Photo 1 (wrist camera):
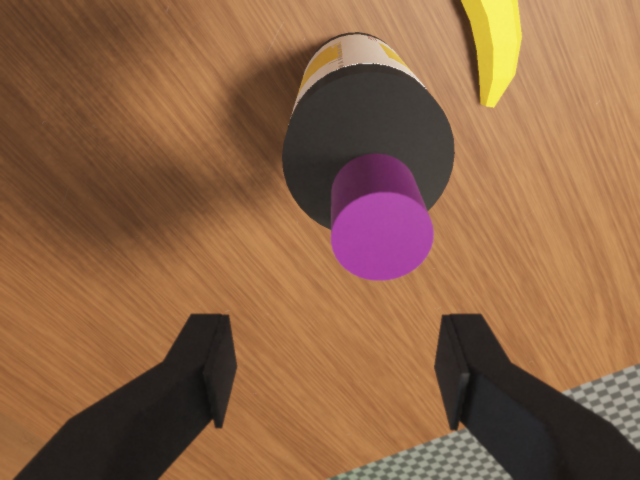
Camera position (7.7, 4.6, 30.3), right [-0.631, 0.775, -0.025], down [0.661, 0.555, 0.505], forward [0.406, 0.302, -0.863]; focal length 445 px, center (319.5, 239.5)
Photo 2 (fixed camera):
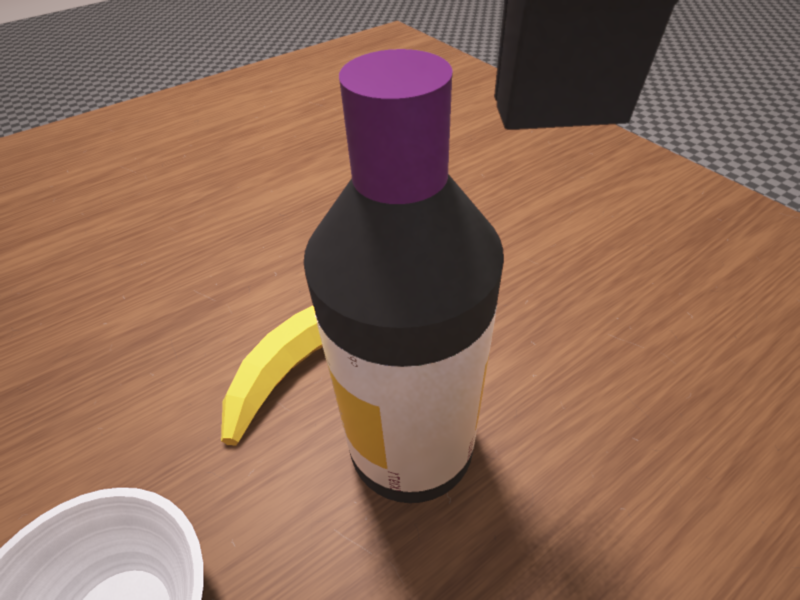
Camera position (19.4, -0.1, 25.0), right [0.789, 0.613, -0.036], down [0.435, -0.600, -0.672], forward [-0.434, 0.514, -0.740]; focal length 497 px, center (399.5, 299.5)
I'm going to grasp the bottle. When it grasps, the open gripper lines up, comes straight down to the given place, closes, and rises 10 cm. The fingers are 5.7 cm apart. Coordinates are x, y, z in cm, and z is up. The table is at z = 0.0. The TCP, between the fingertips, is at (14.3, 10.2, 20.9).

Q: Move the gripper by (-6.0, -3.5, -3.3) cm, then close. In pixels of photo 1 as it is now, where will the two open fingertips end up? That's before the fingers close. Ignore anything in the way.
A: (272, 64) and (488, 60)

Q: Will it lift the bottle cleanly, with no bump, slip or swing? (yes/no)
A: no

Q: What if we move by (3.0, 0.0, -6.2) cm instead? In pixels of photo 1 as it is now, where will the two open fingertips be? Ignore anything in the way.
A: (222, 279) and (355, 279)

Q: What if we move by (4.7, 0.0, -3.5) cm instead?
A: (184, 346) and (329, 346)

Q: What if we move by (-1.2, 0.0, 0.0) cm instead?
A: (258, 314) and (471, 315)
